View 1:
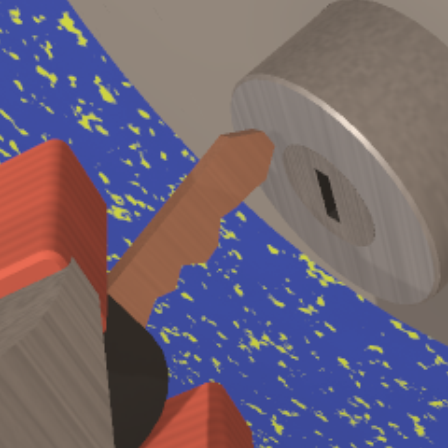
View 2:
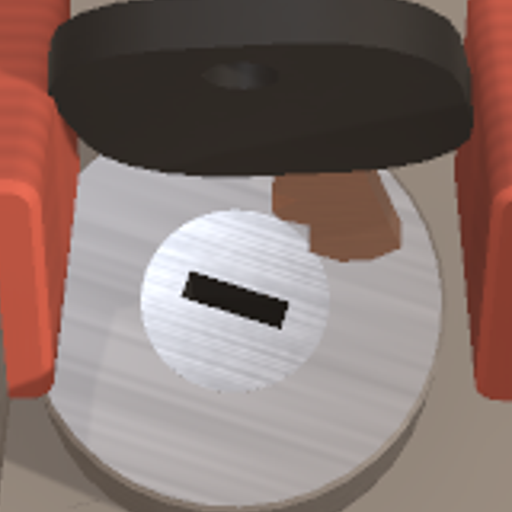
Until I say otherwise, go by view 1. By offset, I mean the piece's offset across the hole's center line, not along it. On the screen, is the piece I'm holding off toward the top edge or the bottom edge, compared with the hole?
top
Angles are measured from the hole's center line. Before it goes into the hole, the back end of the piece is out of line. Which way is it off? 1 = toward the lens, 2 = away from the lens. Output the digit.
2
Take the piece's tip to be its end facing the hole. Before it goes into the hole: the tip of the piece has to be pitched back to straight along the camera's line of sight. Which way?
Away from the lens
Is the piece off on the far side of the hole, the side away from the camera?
No
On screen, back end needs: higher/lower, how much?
Higher, 10.1°
